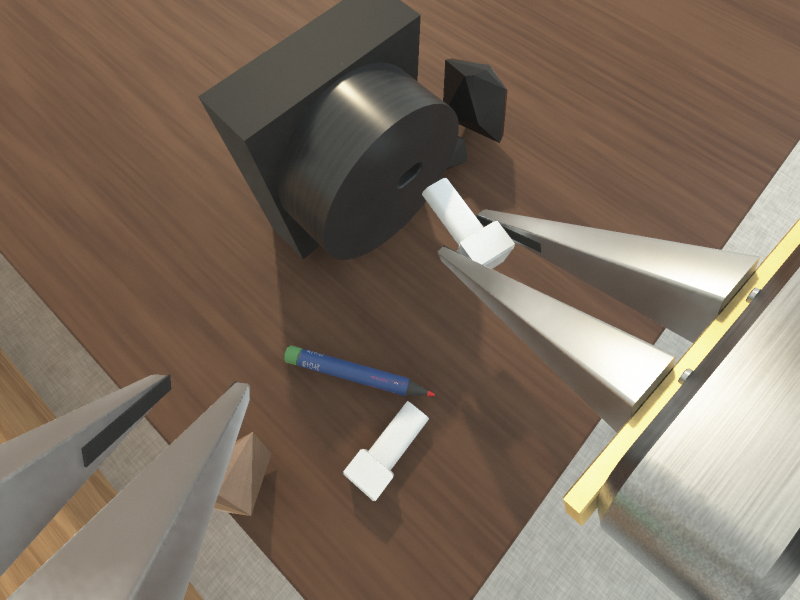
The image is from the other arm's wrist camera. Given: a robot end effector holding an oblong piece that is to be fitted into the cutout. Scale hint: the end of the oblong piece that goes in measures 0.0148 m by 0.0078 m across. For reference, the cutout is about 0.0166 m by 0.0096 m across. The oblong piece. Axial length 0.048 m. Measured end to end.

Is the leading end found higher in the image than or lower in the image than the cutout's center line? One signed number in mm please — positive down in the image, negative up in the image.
-3.7
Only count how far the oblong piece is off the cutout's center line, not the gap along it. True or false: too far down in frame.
False
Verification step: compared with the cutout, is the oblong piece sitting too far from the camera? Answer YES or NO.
NO
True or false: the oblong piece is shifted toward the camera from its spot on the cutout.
True
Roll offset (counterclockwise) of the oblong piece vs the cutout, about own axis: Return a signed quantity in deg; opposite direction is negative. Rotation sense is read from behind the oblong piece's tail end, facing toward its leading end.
2
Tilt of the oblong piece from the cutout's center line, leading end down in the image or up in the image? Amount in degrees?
12 degrees up
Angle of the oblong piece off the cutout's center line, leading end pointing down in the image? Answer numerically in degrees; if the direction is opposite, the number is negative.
-12
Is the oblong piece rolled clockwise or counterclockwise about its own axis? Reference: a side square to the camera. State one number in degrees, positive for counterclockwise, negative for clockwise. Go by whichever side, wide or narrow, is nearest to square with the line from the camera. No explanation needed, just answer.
-22
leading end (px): (434, 186)
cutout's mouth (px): (409, 175)
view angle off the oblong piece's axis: 69 degrees
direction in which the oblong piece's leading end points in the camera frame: [-0.54, -0.81, 0.22]
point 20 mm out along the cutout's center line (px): (437, 199)
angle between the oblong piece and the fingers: 33 degrees
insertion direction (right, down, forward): [-0.69, -0.67, 0.26]
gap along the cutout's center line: 15.3 mm
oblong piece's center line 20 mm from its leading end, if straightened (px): (464, 212)
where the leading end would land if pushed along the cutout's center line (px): (412, 168)
